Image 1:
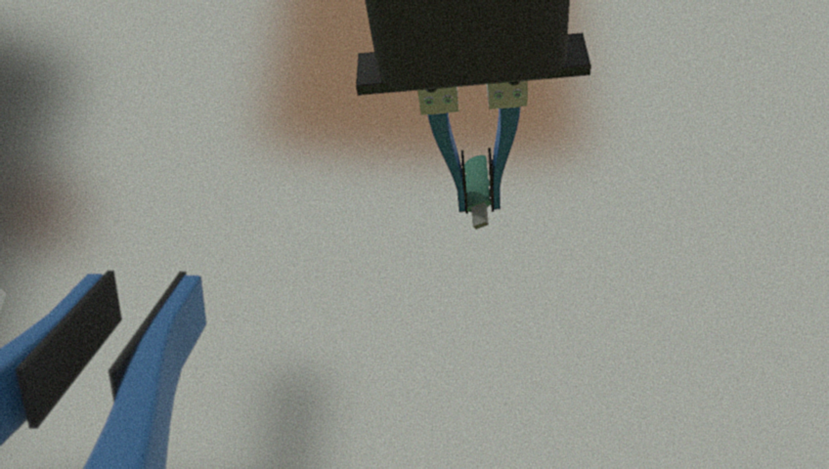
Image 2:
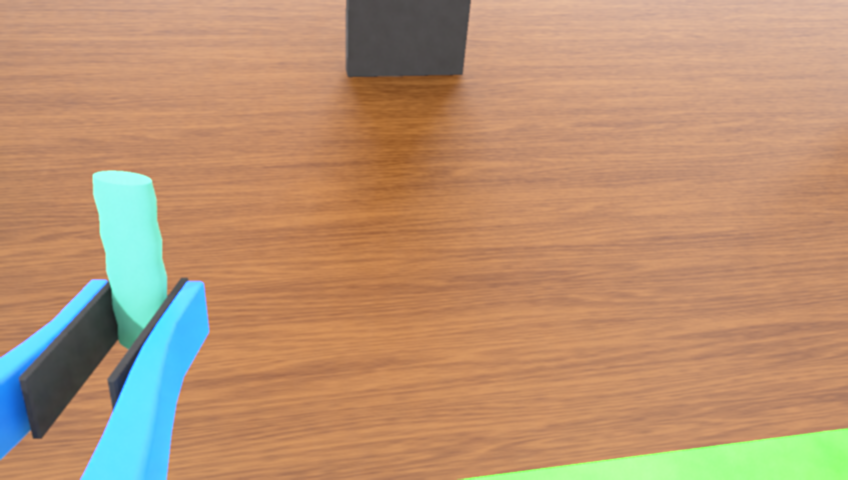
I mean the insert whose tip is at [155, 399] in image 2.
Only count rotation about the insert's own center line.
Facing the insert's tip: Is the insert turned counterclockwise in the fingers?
Yes
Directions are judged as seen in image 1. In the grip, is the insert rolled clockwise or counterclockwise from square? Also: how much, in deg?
Counterclockwise, 25 deg
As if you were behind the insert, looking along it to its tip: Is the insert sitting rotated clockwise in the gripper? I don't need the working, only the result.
Yes
